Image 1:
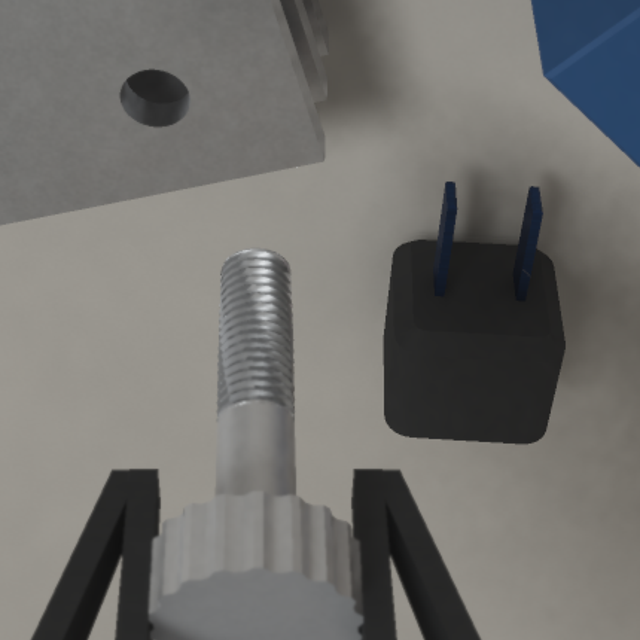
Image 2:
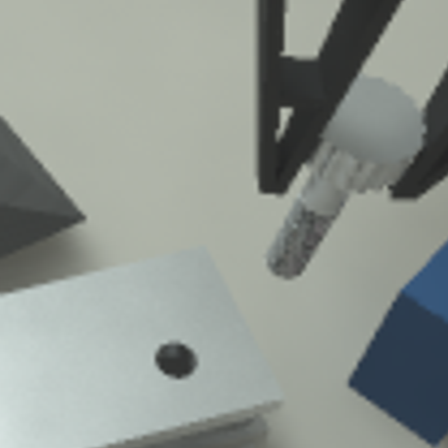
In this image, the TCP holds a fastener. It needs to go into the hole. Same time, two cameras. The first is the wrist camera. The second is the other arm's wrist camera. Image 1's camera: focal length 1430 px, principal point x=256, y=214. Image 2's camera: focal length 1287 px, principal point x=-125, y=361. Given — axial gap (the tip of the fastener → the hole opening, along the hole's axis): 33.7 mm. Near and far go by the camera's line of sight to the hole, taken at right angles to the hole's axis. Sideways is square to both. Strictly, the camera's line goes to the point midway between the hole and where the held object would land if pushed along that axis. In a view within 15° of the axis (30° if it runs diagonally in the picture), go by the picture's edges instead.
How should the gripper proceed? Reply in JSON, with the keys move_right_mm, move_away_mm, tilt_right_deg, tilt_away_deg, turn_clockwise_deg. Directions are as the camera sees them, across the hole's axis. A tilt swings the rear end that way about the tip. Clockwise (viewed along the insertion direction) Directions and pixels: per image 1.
{"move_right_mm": -14.7, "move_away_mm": 3.5, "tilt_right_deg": -4, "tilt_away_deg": -3, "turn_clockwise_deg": 0}
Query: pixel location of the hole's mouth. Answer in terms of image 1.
x=155, y=98
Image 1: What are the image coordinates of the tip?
x=255, y=271
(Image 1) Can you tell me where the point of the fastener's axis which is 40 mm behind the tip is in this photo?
x=255, y=589
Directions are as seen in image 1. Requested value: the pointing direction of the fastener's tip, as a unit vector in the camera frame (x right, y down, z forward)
[0.00, -0.69, 0.72]
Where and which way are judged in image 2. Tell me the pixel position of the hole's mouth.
x=176, y=360
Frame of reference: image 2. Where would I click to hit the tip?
x=284, y=263
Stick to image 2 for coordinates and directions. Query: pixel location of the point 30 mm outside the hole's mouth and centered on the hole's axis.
x=203, y=280
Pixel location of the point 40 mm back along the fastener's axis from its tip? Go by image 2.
x=360, y=133
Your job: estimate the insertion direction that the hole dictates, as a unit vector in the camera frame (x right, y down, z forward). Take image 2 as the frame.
[0.02, 0.53, 0.85]
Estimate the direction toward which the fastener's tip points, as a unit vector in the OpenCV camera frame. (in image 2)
[-0.04, 0.48, 0.88]
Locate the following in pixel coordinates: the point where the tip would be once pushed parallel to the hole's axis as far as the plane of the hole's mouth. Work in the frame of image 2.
x=244, y=354
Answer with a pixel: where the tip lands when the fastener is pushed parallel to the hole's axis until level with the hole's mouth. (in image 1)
x=271, y=93
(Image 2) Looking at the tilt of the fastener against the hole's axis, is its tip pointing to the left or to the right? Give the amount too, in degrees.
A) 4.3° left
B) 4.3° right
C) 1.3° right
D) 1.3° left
A
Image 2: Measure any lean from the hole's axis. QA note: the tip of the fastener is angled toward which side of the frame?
Left
